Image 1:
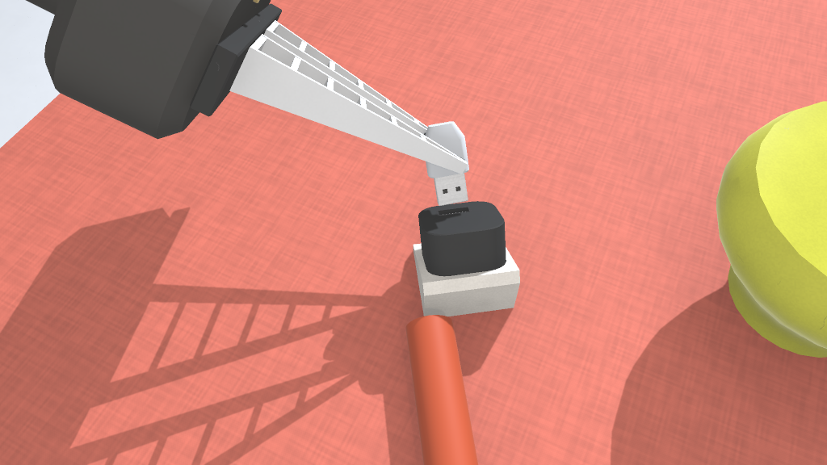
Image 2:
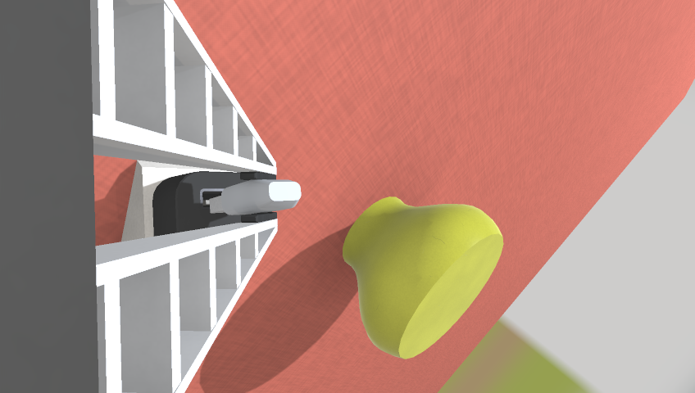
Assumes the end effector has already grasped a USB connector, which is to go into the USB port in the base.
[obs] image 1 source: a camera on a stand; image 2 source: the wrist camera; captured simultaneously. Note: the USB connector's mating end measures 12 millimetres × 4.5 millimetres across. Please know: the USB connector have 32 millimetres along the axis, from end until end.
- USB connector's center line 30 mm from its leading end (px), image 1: (442, 128)
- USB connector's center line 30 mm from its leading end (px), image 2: (281, 192)
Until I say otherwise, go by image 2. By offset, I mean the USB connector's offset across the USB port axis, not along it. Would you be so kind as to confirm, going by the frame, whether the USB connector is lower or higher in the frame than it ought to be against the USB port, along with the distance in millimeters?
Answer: Lower, 2.3 mm
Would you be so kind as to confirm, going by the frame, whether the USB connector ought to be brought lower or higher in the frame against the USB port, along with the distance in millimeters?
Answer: Higher, 2.3 mm
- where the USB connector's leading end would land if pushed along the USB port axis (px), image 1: (453, 213)
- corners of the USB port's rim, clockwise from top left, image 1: (437, 210), (467, 207), (470, 211), (439, 215)
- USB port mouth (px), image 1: (453, 211)
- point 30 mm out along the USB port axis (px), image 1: (448, 139)
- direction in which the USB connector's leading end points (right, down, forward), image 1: [0.16, 0.93, 0.32]
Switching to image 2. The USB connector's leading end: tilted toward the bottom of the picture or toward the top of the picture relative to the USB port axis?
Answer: down
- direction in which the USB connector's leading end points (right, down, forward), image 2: [-0.69, 0.13, 0.71]
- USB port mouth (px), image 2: (220, 198)
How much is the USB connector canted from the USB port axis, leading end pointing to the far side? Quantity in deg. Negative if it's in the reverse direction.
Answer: +3
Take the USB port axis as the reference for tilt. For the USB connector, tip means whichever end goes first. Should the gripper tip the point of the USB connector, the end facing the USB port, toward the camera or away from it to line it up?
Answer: Toward the camera
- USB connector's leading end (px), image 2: (227, 205)
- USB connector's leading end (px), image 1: (452, 202)
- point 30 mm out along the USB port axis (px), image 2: (277, 192)
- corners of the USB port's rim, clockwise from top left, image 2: (202, 191), (237, 191), (238, 205), (203, 207)
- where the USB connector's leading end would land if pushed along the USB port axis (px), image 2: (219, 206)
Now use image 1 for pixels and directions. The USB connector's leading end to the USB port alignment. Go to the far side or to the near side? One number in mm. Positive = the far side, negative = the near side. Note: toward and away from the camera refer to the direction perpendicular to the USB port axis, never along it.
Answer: +2.4
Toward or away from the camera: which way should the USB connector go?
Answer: Away from the camera
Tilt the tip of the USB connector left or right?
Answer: Left
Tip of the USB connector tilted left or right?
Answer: Right
